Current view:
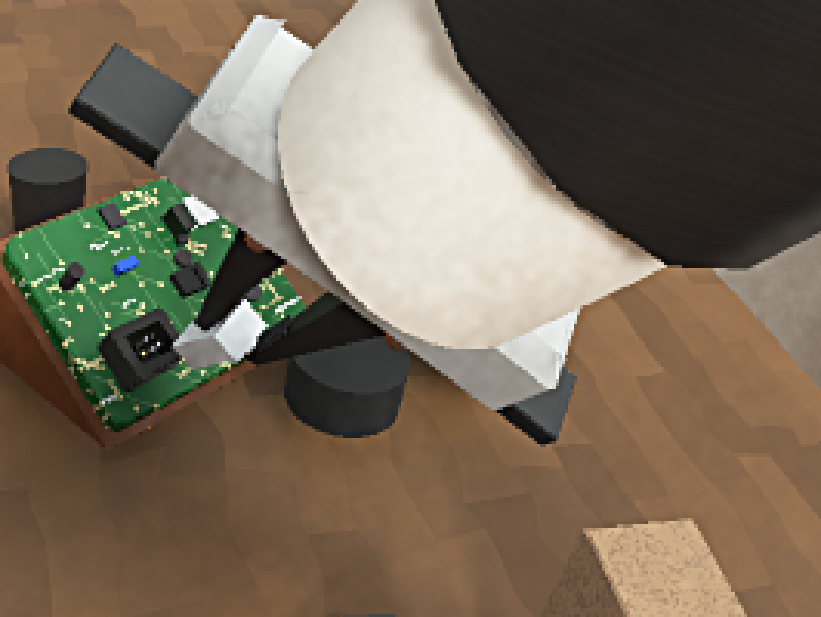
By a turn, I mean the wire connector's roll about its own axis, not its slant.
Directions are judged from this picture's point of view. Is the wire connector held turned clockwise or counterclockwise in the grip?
clockwise
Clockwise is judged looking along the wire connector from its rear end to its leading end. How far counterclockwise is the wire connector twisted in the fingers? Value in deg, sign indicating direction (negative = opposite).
-10
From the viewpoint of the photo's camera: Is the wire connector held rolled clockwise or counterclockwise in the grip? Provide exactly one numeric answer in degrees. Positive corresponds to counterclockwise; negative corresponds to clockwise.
-10
